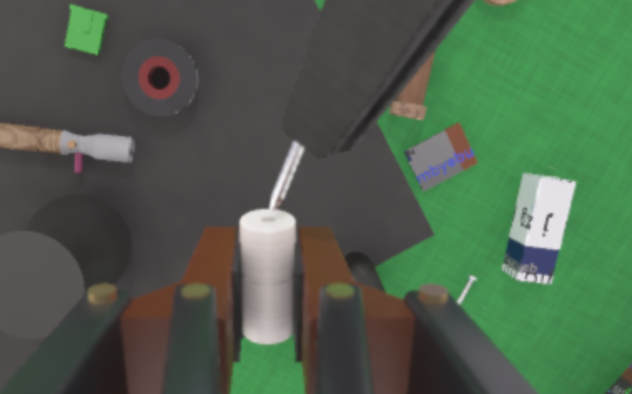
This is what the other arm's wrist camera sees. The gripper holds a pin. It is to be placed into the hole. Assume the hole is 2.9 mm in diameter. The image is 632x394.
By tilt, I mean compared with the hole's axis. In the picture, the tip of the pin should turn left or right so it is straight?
right
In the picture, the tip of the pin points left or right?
left
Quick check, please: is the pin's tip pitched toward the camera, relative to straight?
Yes
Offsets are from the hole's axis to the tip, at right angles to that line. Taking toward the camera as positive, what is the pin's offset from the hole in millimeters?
1.8 mm
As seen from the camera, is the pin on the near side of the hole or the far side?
near
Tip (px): (270, 214)
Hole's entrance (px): (267, 219)
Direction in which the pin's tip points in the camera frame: [-0.38, 0.89, 0.25]
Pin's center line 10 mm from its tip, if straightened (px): (270, 165)
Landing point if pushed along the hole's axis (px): (270, 222)
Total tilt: 25 deg
